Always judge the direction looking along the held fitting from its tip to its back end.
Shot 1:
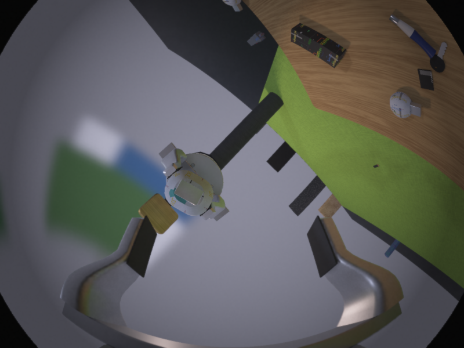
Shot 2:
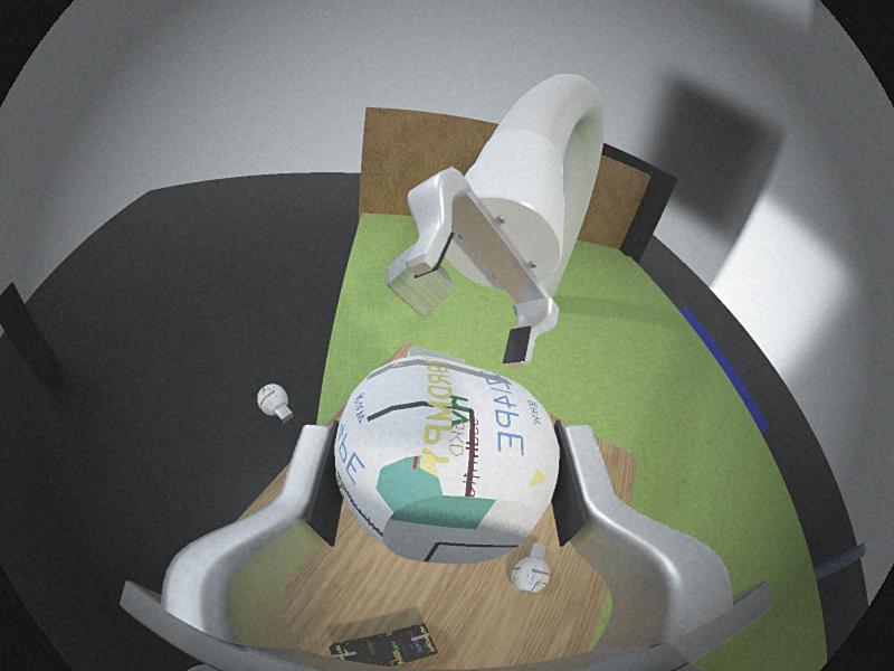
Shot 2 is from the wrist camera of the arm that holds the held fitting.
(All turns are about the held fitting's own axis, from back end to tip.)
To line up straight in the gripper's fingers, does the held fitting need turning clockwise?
yes
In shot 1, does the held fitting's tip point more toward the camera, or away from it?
toward
